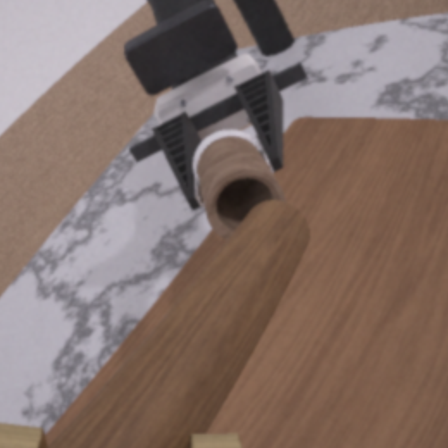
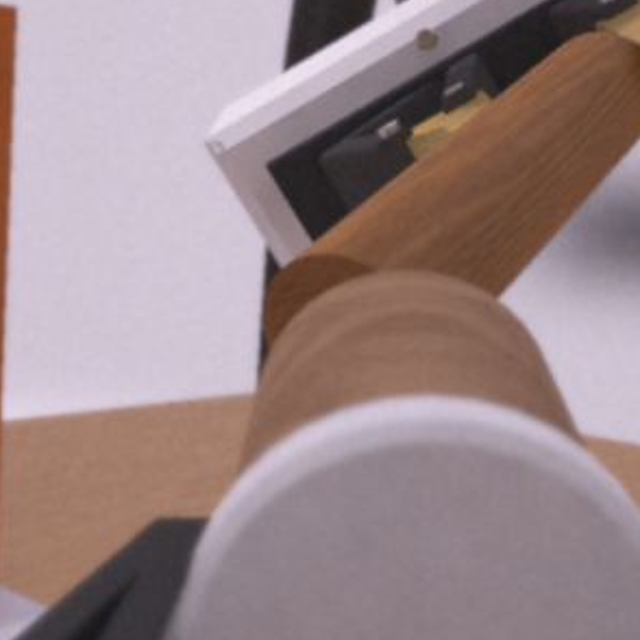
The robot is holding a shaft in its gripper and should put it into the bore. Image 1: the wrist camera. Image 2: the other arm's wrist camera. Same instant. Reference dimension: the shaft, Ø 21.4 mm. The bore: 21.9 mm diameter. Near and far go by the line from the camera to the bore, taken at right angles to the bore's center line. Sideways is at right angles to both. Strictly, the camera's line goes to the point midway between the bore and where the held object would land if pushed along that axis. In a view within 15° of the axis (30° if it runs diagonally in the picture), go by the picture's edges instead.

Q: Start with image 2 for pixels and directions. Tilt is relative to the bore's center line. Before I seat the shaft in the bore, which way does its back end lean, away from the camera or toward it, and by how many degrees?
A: Toward the camera, by 12 degrees.
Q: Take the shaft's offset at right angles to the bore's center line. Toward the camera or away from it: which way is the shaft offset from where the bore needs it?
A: Toward
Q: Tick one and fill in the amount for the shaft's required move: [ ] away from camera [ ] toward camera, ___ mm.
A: Away from camera, 1 mm
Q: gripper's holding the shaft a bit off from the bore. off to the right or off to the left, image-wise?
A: to the left
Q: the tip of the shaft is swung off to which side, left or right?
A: left
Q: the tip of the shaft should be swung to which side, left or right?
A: right
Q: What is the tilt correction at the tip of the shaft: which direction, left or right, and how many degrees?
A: Right, 27°
